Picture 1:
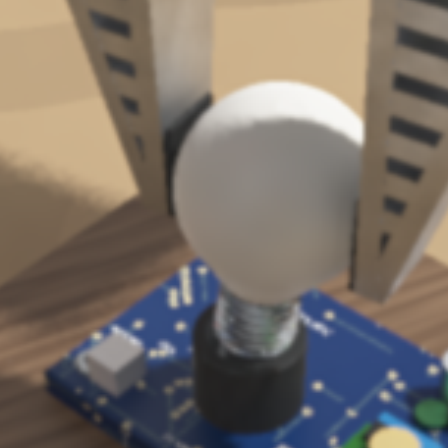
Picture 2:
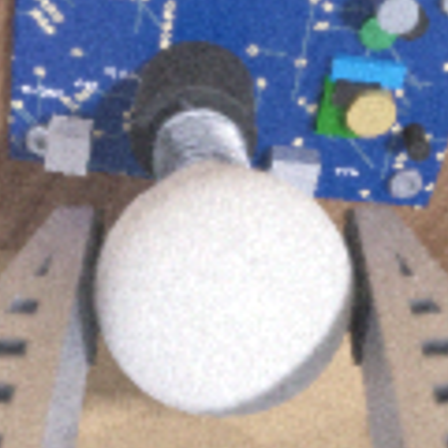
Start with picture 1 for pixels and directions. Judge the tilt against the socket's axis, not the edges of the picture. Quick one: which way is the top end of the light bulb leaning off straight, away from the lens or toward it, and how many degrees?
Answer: Toward the lens, 4°
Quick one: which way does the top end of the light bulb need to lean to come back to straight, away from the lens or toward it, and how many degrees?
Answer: Away from the lens, 4°
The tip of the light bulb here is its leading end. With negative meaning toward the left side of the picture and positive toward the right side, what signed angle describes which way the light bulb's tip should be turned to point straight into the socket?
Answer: +6°
